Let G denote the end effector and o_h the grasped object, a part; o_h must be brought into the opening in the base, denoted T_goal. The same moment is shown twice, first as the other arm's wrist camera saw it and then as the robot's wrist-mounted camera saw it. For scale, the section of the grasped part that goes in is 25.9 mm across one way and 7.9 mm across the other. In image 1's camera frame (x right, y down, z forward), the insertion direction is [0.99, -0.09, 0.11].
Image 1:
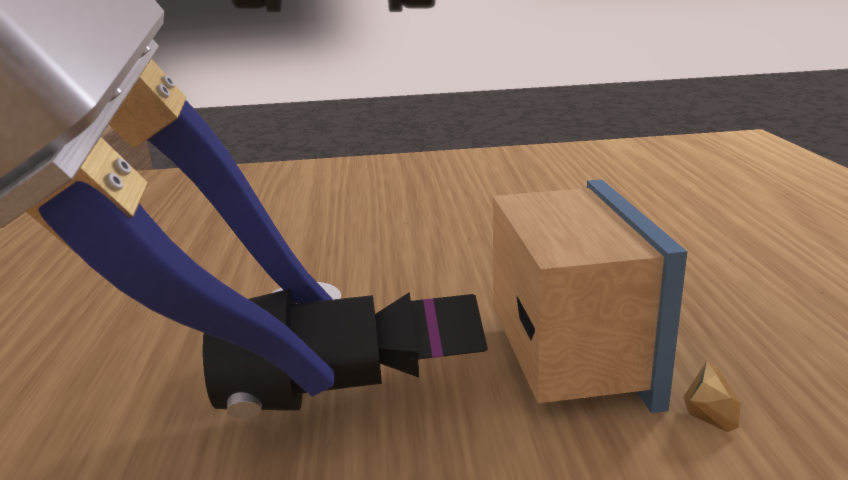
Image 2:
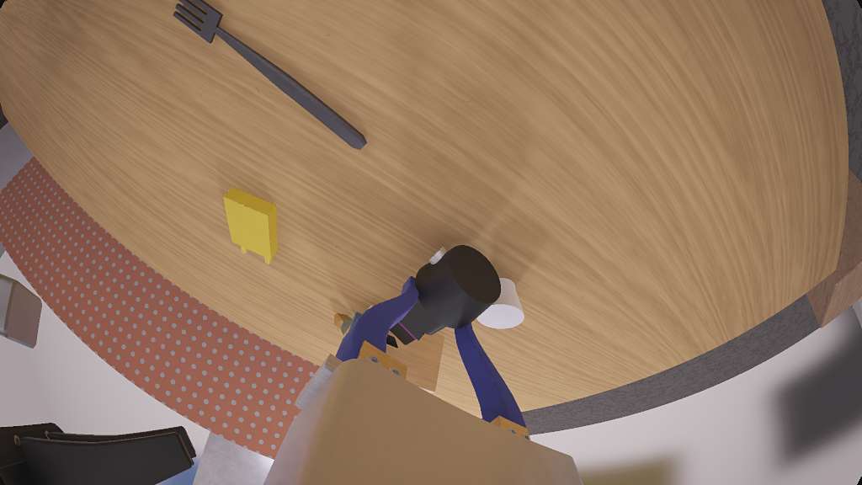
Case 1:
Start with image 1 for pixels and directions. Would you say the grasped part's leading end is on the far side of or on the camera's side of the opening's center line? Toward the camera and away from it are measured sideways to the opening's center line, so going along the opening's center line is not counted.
Far side

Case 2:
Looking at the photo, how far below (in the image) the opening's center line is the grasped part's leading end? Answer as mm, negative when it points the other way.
0.6

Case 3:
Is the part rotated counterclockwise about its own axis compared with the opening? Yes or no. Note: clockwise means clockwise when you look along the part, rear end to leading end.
No

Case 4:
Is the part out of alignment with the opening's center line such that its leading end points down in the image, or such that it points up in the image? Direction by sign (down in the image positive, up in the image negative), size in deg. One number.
0
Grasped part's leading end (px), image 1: (481,326)
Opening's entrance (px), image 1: (525,320)
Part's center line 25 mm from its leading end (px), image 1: (414,334)
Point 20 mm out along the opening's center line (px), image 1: (472,326)
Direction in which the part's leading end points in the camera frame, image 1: [0.99, -0.10, 0.09]
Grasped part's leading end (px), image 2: (396,330)
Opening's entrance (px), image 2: (384,337)
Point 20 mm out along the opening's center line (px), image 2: (395,330)
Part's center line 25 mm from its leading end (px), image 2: (411,320)
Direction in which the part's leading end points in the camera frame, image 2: [-0.53, 0.53, 0.66]
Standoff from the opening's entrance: 16.2 mm
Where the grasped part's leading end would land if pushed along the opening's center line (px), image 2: (387,336)
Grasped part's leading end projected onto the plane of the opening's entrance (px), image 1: (523,322)

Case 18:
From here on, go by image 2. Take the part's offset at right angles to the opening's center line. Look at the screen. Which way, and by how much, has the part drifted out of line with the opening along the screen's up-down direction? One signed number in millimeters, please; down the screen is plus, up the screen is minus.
-1.5 mm
